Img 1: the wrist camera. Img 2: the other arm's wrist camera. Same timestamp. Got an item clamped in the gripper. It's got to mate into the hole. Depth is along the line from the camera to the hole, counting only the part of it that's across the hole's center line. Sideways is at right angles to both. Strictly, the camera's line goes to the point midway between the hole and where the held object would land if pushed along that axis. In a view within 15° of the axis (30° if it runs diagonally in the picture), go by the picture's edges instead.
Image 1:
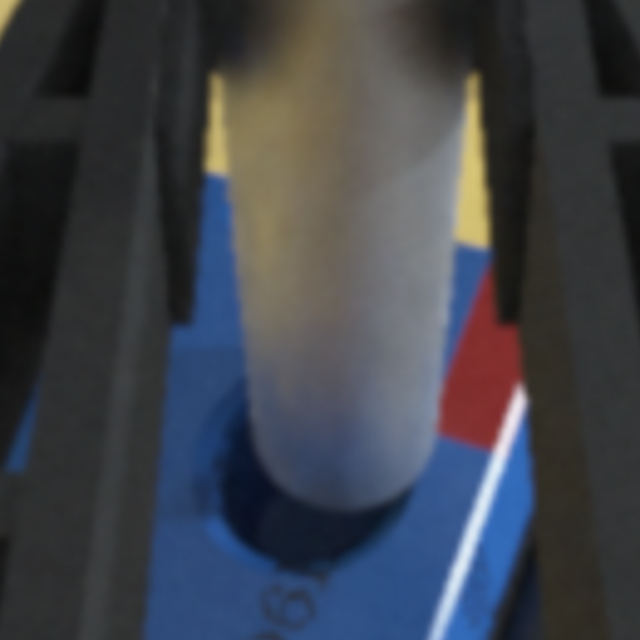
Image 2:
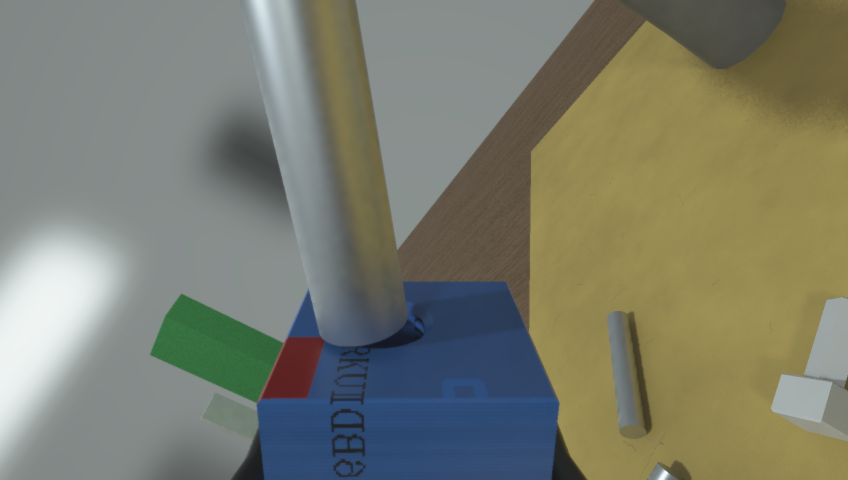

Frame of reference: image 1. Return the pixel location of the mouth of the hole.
x=304, y=461
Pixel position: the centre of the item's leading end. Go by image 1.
x=344, y=419
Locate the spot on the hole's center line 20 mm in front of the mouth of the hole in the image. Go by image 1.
x=259, y=364
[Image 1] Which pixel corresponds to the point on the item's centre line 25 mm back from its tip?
x=344, y=287
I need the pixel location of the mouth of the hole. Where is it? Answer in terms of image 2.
x=379, y=321
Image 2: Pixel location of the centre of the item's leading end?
x=363, y=321
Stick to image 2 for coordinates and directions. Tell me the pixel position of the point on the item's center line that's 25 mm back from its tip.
x=336, y=184
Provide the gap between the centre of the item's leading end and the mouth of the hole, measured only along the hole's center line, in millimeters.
2 mm
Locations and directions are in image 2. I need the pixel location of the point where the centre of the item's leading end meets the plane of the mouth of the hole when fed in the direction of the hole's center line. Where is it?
x=363, y=331
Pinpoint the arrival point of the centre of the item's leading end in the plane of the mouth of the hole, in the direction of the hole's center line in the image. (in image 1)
x=348, y=429
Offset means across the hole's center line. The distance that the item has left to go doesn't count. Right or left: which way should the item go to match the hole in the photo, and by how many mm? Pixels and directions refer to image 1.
Left, 5 mm
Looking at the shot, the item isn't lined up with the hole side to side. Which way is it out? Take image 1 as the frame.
Right
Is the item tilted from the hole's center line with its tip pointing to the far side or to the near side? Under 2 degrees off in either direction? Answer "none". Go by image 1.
far side
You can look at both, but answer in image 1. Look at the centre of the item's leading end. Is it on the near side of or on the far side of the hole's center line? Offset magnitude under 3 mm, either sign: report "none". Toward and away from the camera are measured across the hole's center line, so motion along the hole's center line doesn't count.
none
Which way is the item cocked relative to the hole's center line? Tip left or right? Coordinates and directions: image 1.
left
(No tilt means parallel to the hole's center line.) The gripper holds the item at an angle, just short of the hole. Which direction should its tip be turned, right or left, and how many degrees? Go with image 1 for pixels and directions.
Right, 8 degrees
